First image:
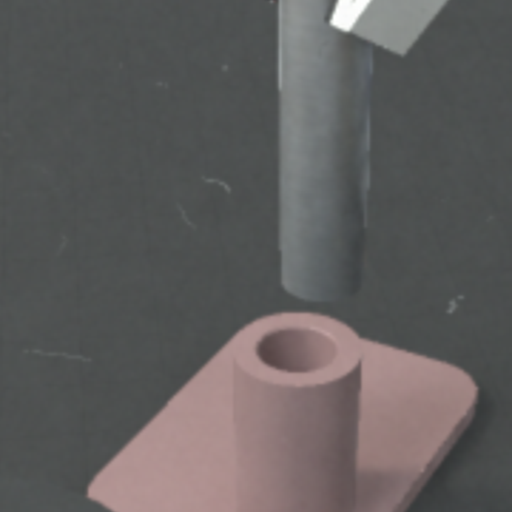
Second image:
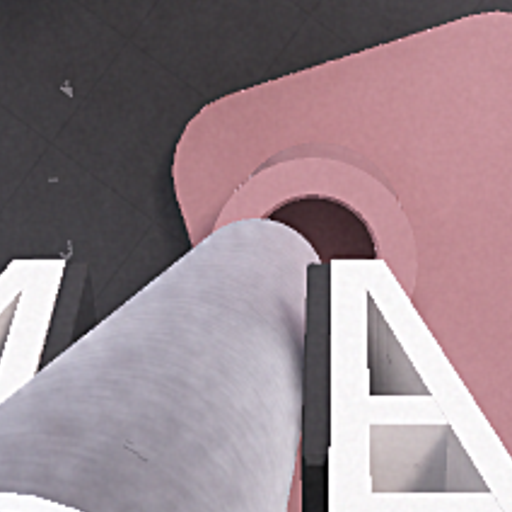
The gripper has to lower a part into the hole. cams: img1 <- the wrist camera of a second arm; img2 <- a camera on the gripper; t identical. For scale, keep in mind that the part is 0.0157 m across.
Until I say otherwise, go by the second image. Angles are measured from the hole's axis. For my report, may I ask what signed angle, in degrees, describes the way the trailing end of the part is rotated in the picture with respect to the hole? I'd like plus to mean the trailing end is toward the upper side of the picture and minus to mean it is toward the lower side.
+2°
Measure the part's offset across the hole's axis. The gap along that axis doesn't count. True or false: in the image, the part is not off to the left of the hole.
False
